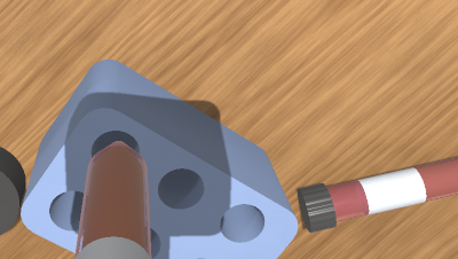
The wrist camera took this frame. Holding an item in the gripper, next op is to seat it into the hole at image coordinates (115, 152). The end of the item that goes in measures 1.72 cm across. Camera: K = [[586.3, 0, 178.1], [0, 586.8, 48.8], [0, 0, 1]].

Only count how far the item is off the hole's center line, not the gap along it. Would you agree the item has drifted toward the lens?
Yes
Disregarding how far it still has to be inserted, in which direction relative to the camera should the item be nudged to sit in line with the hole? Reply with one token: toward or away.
away
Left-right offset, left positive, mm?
-1.0 mm
